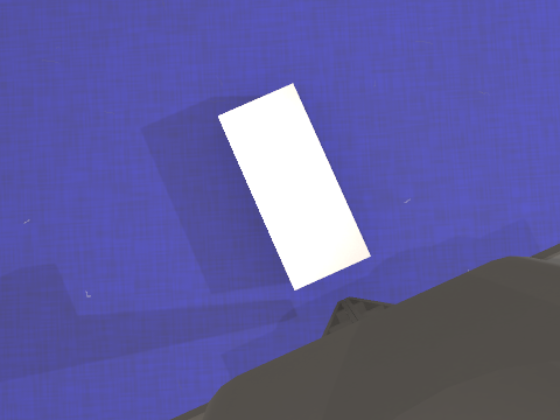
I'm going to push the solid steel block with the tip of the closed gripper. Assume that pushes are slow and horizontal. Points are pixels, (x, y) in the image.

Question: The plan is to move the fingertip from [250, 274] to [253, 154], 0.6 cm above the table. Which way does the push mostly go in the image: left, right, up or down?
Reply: up

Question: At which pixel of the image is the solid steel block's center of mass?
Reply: [293, 186]

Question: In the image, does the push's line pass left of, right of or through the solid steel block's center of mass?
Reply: Left of it

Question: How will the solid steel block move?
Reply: It slides, and turns clockwise by about 10° (seen from above).
